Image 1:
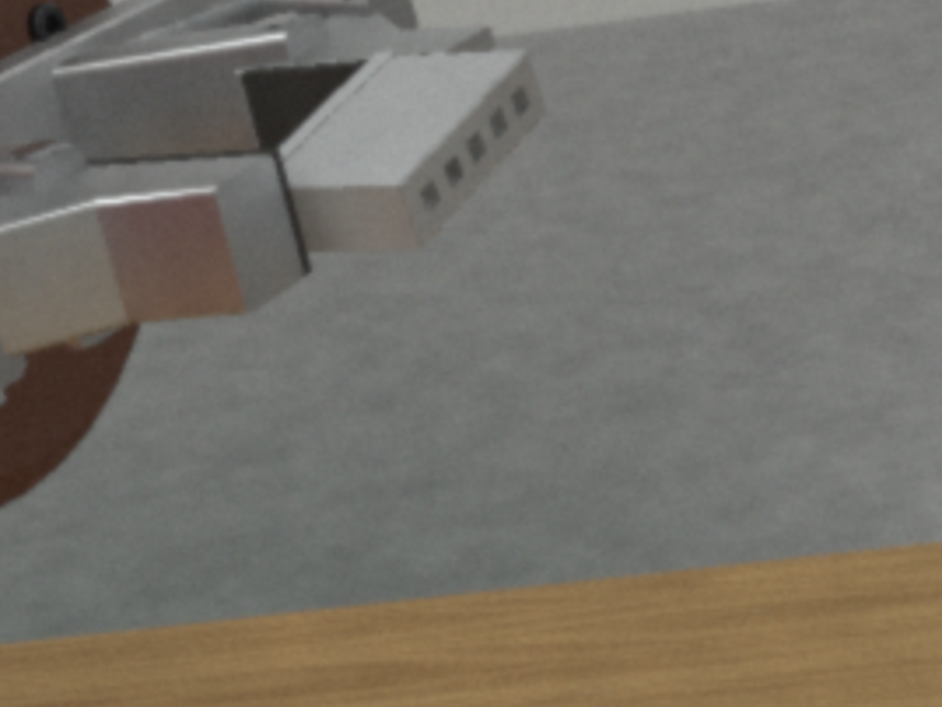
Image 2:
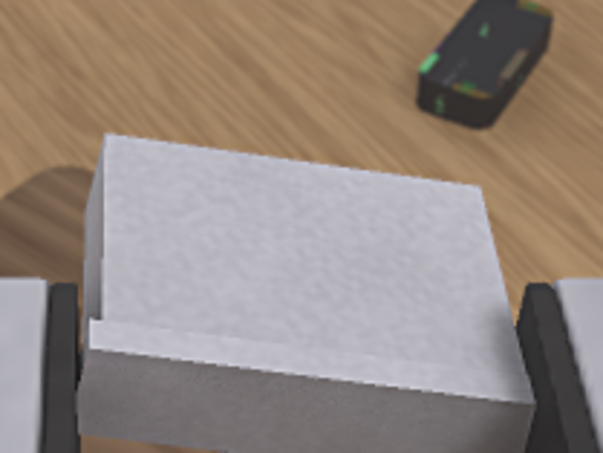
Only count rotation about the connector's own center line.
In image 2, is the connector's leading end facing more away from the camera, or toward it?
Away
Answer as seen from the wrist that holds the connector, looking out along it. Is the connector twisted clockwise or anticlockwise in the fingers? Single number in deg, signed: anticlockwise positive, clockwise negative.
-11
